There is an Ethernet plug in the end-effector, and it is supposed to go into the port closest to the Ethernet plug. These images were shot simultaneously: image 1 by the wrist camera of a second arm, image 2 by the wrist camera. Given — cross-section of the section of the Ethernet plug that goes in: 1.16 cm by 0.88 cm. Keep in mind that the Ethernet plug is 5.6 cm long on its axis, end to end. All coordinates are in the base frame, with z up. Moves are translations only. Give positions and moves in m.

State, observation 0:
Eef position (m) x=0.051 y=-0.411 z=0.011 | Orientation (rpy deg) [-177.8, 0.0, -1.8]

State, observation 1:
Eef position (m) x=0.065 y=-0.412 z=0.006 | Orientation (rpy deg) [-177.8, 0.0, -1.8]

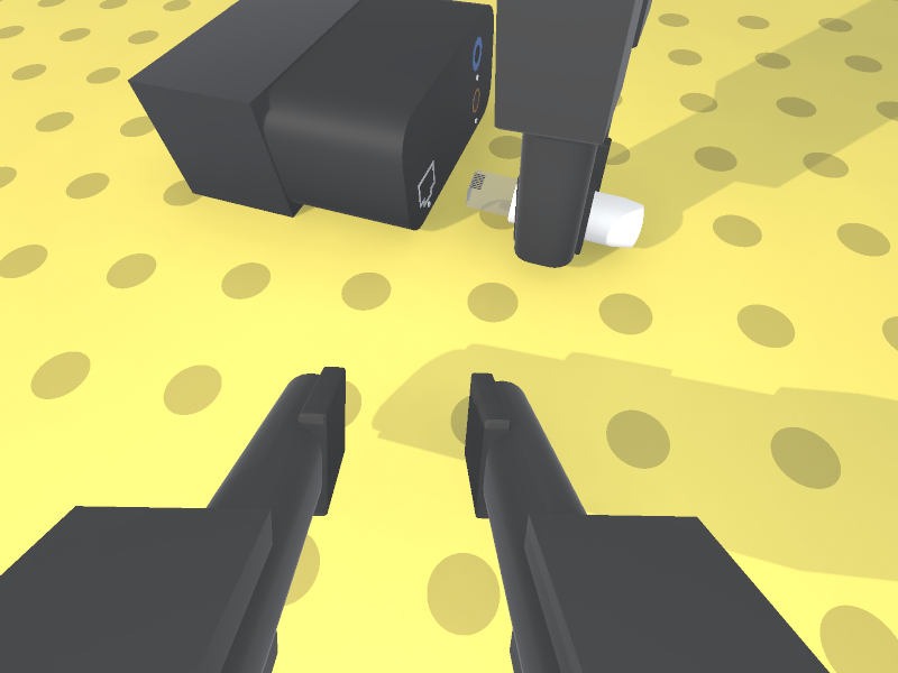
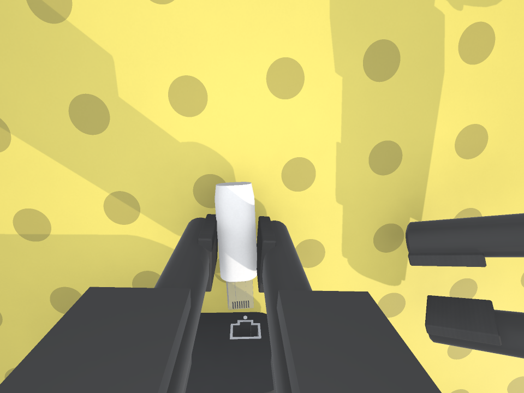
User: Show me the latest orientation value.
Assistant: [-177.8, 0.0, -1.8]
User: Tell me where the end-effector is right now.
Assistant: x=0.065 y=-0.412 z=0.006
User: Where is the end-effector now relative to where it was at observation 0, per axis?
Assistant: x=0.014 y=-0.001 z=-0.005
